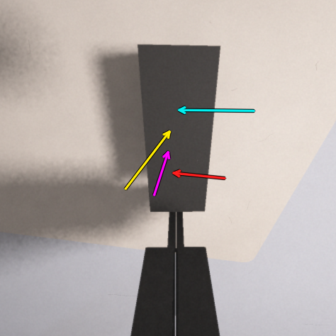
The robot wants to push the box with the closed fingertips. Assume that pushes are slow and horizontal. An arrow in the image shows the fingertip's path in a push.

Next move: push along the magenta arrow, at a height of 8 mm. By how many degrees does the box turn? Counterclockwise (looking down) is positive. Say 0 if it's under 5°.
0
